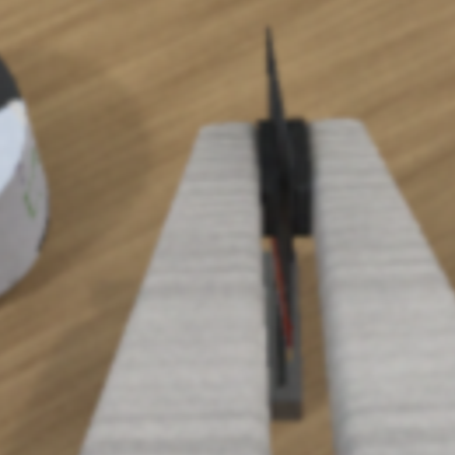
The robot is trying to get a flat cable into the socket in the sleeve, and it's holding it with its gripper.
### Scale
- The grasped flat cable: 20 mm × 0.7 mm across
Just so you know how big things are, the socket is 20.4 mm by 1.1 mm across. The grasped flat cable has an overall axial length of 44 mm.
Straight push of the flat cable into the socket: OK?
No. Roll the flat cable 6° clockwise, as seen from its tail end. Then slide it straight in.

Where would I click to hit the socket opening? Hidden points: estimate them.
[280, 322]

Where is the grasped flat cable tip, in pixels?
[280, 297]

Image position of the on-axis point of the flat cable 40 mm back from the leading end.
[279, 116]

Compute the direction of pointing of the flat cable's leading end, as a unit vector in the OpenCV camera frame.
[0.02, 0.57, 0.82]

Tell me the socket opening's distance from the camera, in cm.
16.9 cm

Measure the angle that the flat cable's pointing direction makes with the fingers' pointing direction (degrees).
71°

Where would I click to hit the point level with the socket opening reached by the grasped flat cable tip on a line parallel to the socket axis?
[280, 322]

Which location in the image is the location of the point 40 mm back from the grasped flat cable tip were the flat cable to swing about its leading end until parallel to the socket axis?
[279, 117]
